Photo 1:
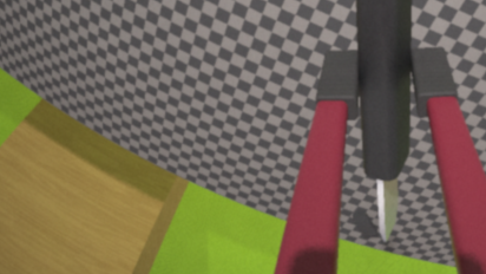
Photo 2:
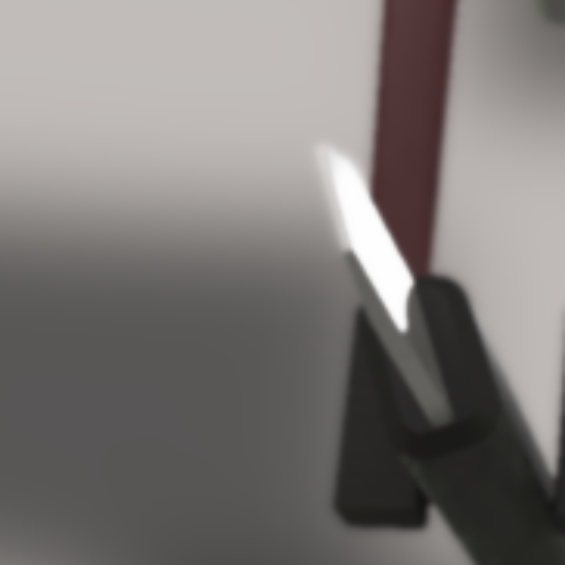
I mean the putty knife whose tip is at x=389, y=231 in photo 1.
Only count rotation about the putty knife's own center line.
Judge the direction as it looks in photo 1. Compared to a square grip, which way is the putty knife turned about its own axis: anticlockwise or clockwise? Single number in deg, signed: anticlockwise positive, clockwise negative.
-21

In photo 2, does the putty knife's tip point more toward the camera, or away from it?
Toward

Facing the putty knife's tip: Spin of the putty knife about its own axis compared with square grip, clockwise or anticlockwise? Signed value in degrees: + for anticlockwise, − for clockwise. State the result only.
21
